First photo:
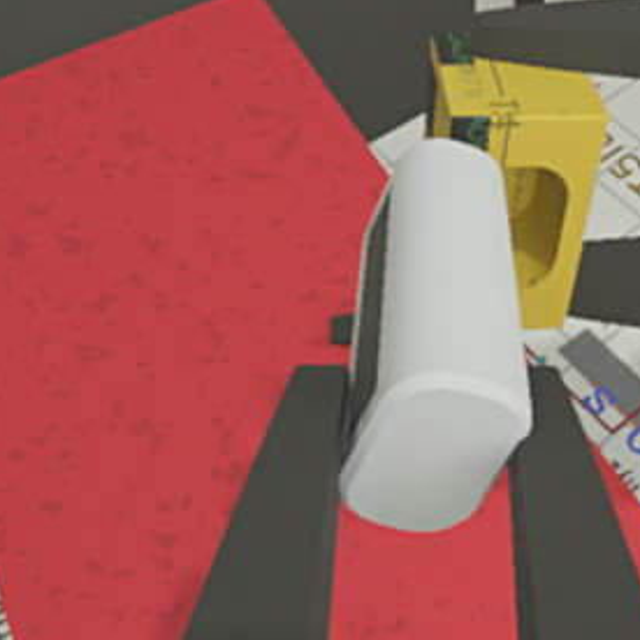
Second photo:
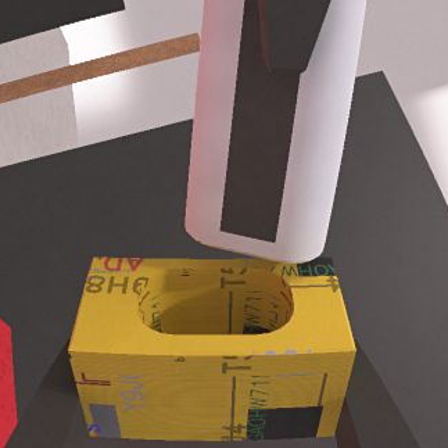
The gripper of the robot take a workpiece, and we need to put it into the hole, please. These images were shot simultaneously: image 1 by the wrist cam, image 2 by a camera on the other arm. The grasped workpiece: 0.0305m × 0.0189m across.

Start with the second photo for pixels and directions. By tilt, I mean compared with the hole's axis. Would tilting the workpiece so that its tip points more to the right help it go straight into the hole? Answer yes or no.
yes

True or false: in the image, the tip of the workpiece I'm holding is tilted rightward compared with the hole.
False

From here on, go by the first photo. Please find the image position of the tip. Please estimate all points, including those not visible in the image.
[431, 211]

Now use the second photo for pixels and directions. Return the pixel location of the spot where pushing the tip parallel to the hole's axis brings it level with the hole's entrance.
[254, 250]

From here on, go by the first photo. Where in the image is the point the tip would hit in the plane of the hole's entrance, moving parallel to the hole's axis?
[429, 197]

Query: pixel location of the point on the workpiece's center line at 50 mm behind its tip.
[431, 414]

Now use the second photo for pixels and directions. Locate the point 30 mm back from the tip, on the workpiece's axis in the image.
[272, 106]

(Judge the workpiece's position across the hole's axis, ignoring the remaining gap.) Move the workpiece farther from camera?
No

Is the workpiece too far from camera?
Yes

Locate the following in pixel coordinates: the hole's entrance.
[215, 299]

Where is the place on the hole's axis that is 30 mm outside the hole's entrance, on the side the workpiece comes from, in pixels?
[215, 171]

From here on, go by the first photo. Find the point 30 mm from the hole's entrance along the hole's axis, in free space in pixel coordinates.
[543, 349]

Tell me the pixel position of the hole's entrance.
[511, 233]

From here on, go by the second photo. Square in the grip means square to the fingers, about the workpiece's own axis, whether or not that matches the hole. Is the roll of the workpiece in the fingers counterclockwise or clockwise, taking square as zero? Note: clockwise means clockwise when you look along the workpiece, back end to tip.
clockwise

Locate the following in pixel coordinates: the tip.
[254, 236]

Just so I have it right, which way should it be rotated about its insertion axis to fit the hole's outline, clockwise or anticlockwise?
Anticlockwise

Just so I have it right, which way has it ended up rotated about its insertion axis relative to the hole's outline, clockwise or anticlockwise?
Clockwise

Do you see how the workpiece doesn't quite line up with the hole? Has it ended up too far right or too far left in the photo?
It's ended up too far right.

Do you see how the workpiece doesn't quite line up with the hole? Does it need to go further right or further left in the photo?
It needs to go further left.

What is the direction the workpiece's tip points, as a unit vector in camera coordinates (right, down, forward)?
[-0.09, 0.95, 0.31]

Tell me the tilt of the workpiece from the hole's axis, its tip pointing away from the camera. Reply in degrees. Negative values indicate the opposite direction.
-7

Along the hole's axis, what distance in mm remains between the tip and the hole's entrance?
4 mm
